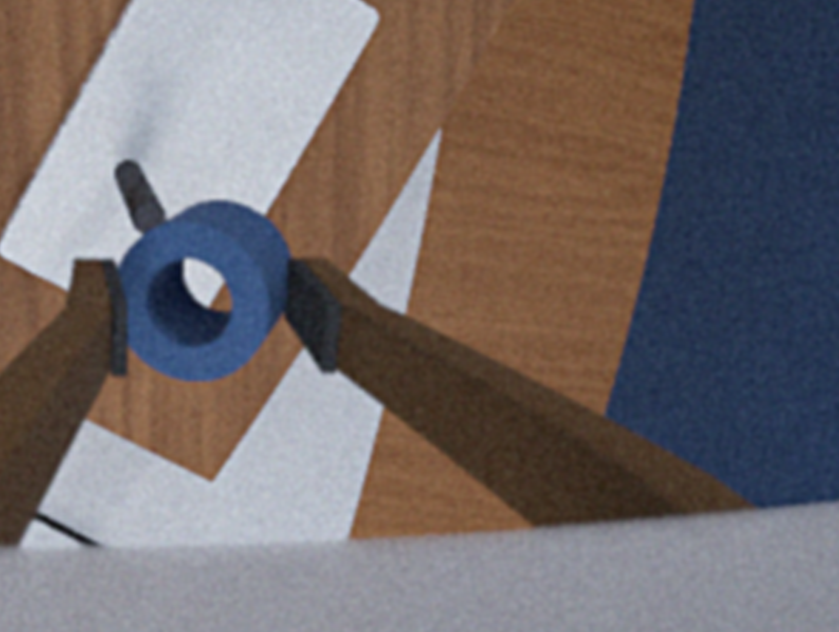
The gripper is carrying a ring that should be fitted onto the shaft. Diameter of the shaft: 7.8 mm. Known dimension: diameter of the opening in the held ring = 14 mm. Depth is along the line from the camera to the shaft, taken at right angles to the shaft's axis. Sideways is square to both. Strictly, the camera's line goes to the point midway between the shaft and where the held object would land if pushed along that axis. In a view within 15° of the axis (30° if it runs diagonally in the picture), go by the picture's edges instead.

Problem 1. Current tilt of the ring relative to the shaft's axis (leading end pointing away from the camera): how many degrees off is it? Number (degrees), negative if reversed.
+14.1

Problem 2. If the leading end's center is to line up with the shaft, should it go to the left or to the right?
Left
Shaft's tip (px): [149, 218]
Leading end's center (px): [222, 271]
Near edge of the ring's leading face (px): [193, 203]
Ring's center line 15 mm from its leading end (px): [198, 294]
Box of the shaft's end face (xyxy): [133, 203, 164, 234]
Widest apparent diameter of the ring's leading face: 148 px
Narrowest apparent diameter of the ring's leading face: 136 px
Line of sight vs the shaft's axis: 15.0°
